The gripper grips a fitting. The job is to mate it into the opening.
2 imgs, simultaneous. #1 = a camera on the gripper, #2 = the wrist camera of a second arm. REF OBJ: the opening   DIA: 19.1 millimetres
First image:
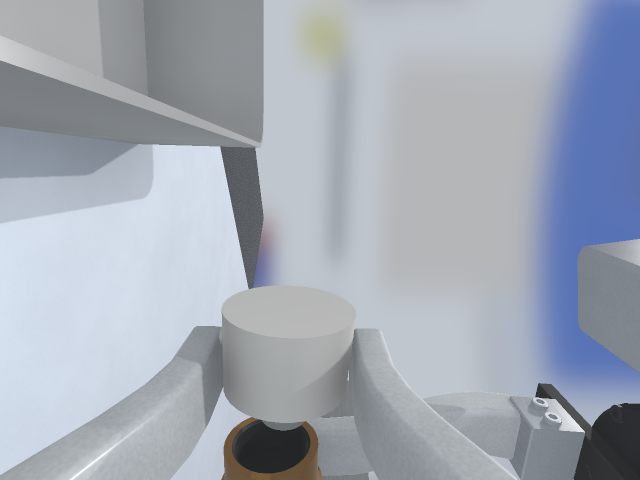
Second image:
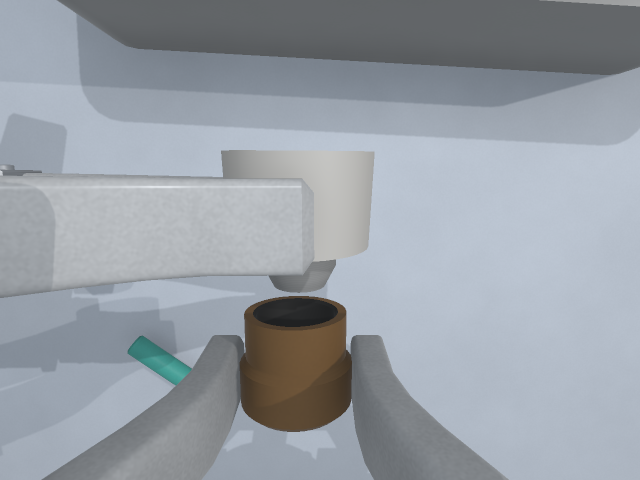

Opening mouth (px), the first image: [271, 442]
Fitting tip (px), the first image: [283, 414]
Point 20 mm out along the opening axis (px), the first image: [271, 374]
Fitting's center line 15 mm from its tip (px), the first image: [286, 363]
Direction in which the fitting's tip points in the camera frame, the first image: [-0.07, 0.97, 0.23]
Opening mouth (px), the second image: [295, 311]
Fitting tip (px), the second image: [299, 284]
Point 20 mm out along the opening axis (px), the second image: [294, 229]
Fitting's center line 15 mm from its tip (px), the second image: [299, 219]
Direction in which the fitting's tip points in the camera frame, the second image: [-0.01, 0.97, 0.22]
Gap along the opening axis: 7.6 mm
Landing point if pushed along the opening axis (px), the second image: [299, 315]
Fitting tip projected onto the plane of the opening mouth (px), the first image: [283, 439]
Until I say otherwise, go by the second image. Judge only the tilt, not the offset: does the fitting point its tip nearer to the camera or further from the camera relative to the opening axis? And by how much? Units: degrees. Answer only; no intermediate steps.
Further, 3.0 degrees
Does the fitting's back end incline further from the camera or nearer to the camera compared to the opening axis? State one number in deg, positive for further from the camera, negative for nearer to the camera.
-3.0
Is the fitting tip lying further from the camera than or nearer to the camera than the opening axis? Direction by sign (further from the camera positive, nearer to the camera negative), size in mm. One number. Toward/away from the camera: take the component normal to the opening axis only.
-3.1
